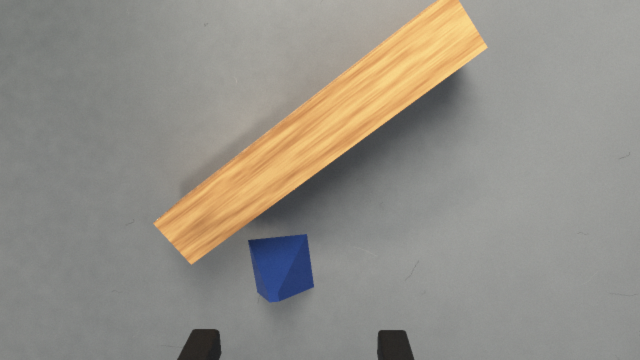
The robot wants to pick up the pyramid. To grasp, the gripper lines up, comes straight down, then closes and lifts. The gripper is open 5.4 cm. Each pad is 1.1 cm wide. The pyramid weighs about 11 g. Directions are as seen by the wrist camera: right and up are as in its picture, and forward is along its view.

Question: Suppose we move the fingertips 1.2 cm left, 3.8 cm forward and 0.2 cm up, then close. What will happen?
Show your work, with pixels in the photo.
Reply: Open fingertips: (216, 300) and (337, 301)
Their height above the table: 3.5 cm
Way in: clear.
Between the pads: nothing. They close 0.3 cm short of it.
Answer: The fingers miss it, and close on air.

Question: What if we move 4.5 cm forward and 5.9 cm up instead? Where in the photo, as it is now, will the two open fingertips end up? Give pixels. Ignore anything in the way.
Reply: (245, 172) and (362, 172)

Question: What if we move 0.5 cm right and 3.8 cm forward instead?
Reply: (254, 305) and (375, 305)

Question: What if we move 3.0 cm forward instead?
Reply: (239, 312) and (366, 312)
